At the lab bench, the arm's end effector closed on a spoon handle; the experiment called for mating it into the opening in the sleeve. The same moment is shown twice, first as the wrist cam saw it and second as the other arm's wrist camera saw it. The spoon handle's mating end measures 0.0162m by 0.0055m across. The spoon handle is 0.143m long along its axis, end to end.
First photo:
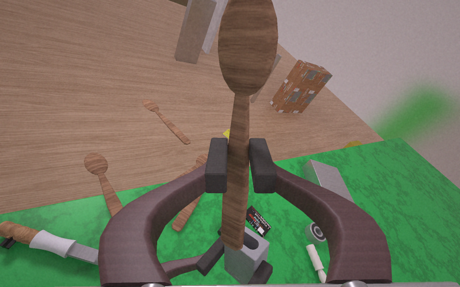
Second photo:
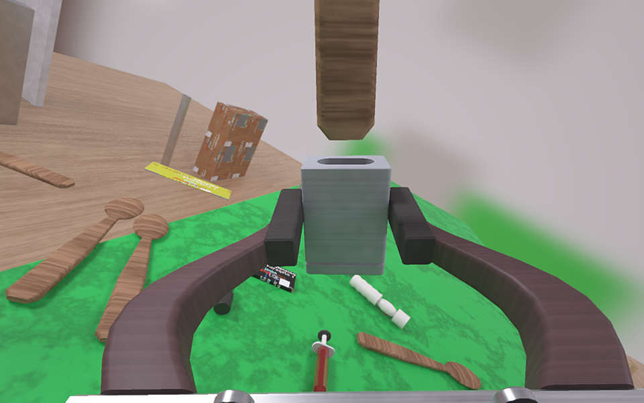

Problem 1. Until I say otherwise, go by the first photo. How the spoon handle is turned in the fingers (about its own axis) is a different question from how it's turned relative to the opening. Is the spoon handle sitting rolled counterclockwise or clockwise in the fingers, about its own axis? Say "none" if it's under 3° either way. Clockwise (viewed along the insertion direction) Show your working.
Across its leading end, its midline runs from (225, 243) to (237, 249)
Square in the fingers, that would run from (224, 246) to (238, 246)
So it's rolled about 31° clockwise
Final answer: clockwise
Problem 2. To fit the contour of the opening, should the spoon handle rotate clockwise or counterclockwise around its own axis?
clockwise
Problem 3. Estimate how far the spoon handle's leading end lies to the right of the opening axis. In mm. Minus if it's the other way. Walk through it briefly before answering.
Leading end at (231, 246), opening at (246, 239)
Gap along the axis ≈ 10.4 mm
Pushed straight in, it lands at (231, 256)
Its miss has a component of 14.6 px left
Scale that way ≈ 1.38 px/mm
Offset = 14.6 / 1.38 = 10.6 mm
Final answer: -10.6
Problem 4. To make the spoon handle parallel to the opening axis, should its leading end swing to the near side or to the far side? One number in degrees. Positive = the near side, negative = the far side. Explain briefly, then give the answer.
Leading end at (231, 246)
50 mm back along its center line: (235, 186)
If it were straight, that would be at (232, 187)
The difference has a component of 2.1 px to the far side
At about 1.14 px/mm, that's 2.1 / 1.14 = 1.8 mm
Its rear end leans asin(1.8 / 50) = 2° that way, so its leading end points to the near side
Final answer: -2
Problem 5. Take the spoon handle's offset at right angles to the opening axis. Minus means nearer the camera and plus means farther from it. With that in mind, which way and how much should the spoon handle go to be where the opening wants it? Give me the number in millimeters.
+14.1 mm
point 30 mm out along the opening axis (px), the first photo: (248, 210)
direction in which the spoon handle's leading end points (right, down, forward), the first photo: [-0.06, 0.90, 0.44]
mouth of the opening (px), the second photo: (345, 161)
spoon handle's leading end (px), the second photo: (345, 139)
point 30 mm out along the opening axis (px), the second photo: (346, 67)
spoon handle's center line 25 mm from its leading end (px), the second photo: (346, 39)
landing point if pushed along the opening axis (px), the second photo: (345, 175)
